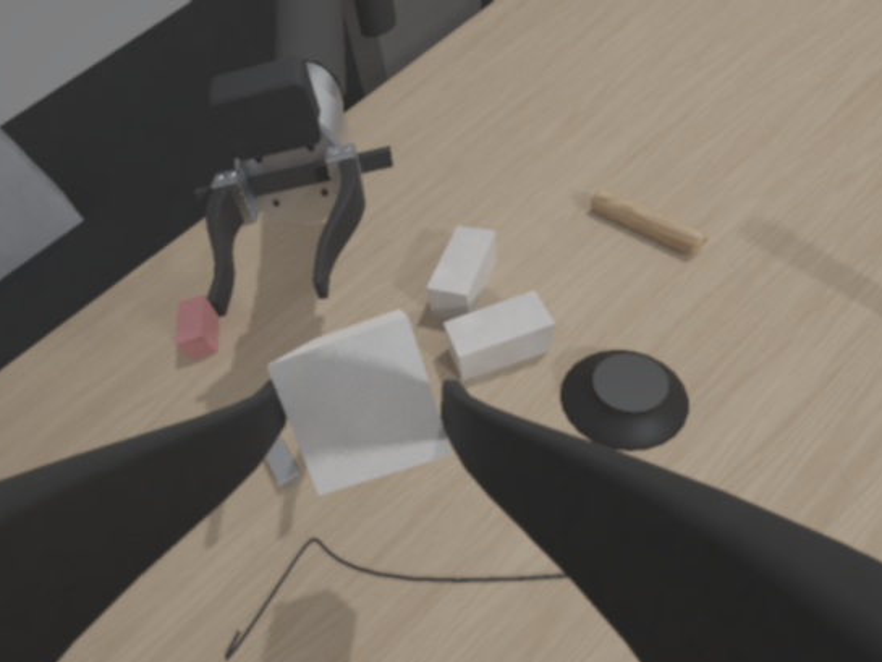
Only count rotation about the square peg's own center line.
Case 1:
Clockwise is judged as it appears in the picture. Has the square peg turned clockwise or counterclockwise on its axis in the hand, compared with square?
counterclockwise
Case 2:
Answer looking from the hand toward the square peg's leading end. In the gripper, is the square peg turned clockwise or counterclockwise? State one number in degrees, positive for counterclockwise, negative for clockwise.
19
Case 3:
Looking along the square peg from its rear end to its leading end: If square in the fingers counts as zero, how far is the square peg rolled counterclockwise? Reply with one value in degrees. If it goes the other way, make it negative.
19
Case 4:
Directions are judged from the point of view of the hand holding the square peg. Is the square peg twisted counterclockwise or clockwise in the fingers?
counterclockwise
